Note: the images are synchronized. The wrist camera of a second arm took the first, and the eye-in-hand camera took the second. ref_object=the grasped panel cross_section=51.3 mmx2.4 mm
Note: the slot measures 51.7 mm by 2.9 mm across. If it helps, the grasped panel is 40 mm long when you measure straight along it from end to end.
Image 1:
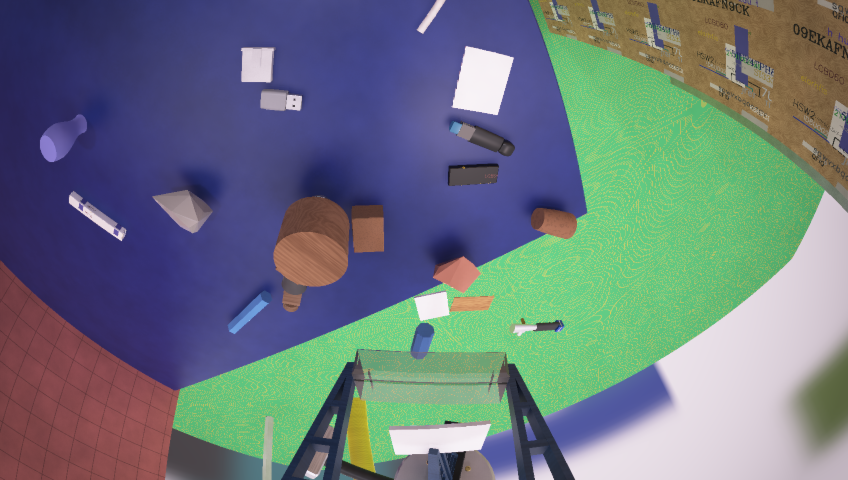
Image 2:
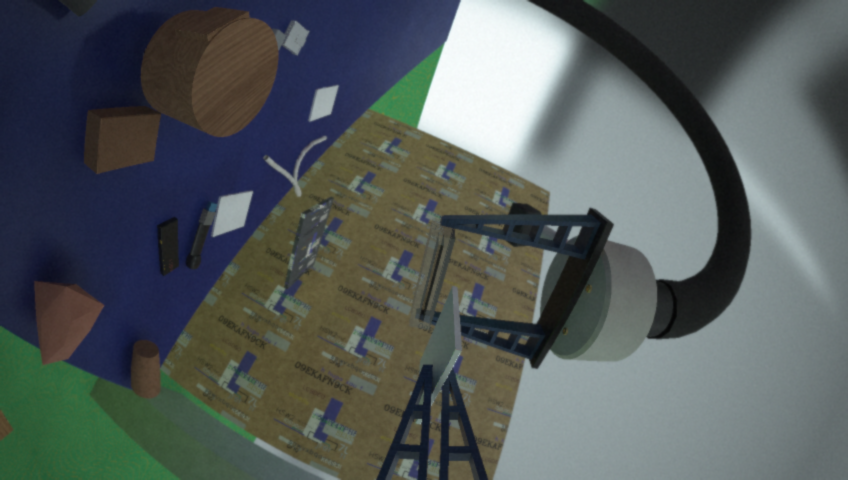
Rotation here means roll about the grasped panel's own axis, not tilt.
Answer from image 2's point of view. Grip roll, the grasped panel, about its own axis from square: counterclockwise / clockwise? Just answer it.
Clockwise

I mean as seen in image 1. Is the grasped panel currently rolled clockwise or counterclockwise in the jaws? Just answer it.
Counterclockwise

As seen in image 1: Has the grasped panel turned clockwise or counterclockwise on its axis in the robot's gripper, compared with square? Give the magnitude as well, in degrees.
17° counterclockwise

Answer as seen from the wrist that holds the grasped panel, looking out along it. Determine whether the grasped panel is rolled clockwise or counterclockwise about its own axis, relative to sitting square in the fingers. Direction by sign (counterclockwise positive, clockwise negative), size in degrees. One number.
-17
